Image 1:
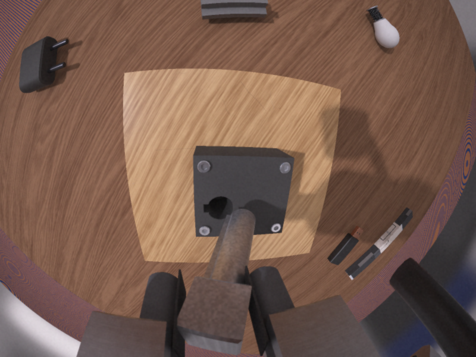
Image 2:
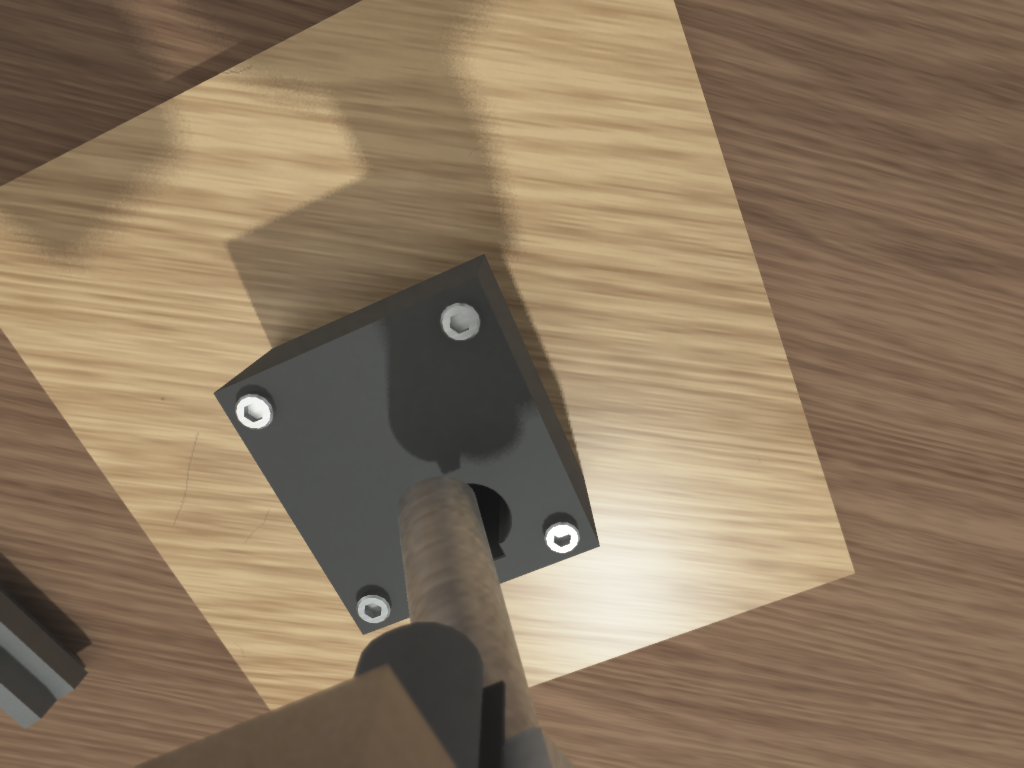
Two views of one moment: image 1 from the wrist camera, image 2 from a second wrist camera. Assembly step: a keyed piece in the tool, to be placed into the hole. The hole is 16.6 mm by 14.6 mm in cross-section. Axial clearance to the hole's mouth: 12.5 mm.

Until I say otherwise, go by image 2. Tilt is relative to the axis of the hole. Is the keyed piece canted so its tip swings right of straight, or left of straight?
Left
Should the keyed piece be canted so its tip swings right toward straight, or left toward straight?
Right
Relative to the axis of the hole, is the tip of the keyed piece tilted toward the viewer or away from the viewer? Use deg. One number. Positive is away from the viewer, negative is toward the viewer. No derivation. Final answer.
-12
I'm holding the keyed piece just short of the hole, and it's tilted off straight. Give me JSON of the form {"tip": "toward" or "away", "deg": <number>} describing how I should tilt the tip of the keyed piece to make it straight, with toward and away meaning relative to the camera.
{"tip": "away", "deg": 12}
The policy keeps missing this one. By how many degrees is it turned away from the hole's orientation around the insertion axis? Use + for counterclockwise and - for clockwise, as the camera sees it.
2°
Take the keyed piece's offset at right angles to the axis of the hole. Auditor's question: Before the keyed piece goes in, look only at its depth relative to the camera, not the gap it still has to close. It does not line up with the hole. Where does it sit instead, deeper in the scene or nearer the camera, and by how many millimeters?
Nearer the camera, 8.7 mm
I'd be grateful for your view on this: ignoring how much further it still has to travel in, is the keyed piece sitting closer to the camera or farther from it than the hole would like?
closer
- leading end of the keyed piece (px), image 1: [243, 219]
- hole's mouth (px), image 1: [220, 208]
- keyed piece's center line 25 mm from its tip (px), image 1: [234, 255]
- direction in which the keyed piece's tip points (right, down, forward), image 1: [0.18, -0.42, 0.89]
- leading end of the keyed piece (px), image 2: [437, 507]
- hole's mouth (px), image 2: [470, 520]
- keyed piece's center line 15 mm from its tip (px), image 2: [451, 579]
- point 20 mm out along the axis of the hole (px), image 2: [463, 587]
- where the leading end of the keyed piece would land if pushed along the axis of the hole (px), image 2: [444, 472]
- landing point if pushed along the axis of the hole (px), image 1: [239, 207]
